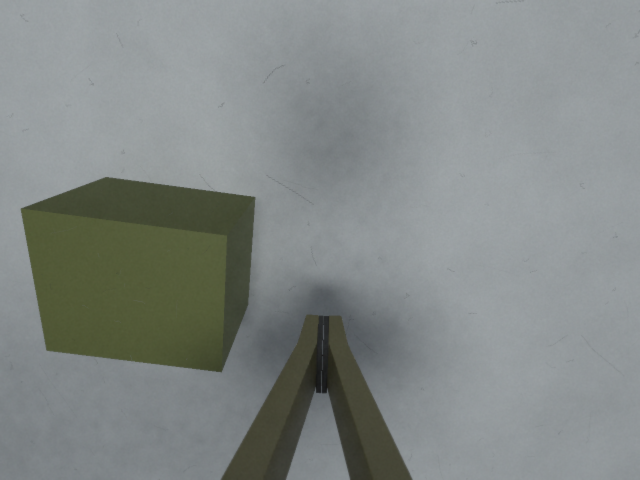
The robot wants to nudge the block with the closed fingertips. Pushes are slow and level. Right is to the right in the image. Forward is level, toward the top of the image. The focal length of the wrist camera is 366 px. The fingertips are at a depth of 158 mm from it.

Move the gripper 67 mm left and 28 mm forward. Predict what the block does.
It slides, and turns counterclockwise by about 5° (seen from above).

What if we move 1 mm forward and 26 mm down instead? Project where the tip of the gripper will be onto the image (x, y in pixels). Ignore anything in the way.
(324, 302)

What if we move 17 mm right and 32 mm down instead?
(356, 298)
